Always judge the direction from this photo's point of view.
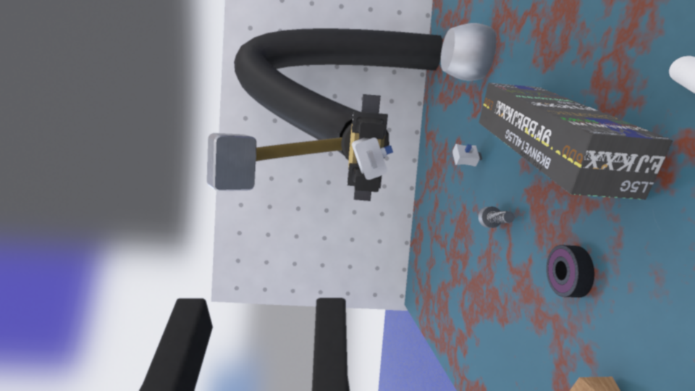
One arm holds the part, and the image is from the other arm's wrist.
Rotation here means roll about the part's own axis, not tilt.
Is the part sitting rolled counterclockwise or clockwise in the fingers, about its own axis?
counterclockwise

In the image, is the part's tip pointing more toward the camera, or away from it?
toward
